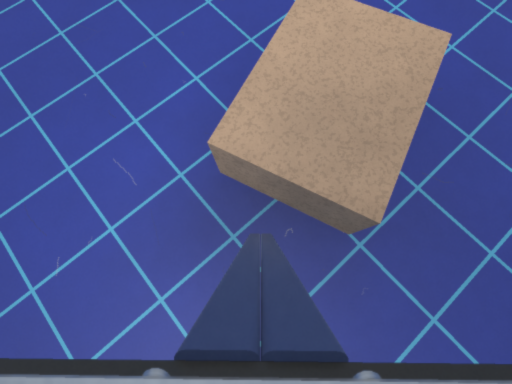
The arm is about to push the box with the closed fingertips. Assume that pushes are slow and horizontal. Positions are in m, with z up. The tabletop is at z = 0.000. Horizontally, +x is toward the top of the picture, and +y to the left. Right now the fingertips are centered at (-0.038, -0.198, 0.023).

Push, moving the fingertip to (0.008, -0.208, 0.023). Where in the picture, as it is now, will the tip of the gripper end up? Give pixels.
(278, 147)

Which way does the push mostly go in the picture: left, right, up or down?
up

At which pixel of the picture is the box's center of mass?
(327, 108)

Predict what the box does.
It slides, and turns clockwise by about 5° (seen from above).

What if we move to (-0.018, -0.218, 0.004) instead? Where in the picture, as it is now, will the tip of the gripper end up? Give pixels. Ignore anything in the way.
(296, 206)

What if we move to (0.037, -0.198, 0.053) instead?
(259, 50)
